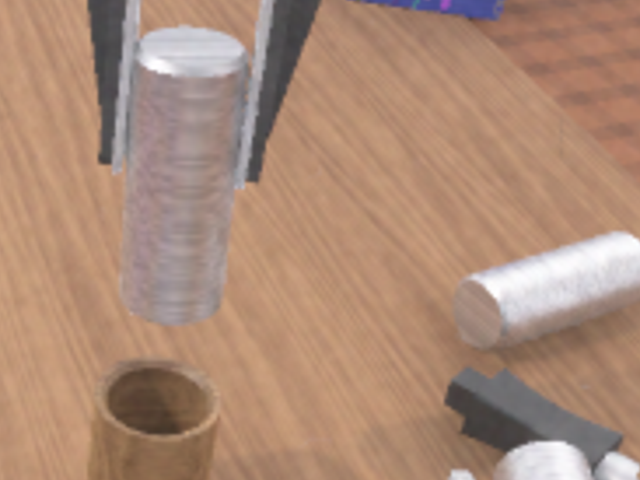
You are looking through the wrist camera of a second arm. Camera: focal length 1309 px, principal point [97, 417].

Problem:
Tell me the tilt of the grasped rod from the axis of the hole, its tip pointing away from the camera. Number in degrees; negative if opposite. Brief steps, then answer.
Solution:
If it were straight, the grasped rod would be seen about 53° from end-on
It's seen about 58° from end-on
Its back end leans 58 - 53 = 5° away from the camera, so its tip points towards the camera
Final answer: -5
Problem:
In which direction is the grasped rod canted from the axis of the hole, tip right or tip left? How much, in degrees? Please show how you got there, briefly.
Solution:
Tip at [170, 301]
30 mm back along its center line: [183, 140]
If it were straight, that would be at [190, 148]
The difference has a component of 7.5 px left
At about 6.34 px/mm, that's 7.5 / 6.34 = 1.2 mm
Its back end leans asin(1.2 / 30) = 2° that way, so its tip points right
Final answer: right, 2°
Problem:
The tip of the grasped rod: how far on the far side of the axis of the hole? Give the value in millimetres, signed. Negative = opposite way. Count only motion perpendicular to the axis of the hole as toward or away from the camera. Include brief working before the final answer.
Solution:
Tip at [170, 301], hole at [158, 396]
Gap along the axis ≈ 16.6 mm
Pushed straight in, it lands at [160, 374]
Its miss has a component of 22.0 px away from the camera
Scale that way ≈ 3.61 px/mm
Offset = 22.0 / 3.61 = 6.1 mm
Final answer: 6.1
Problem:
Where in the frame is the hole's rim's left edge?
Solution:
[107, 390]
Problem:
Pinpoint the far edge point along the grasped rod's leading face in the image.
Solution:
[173, 277]
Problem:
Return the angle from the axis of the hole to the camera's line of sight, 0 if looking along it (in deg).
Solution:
49°
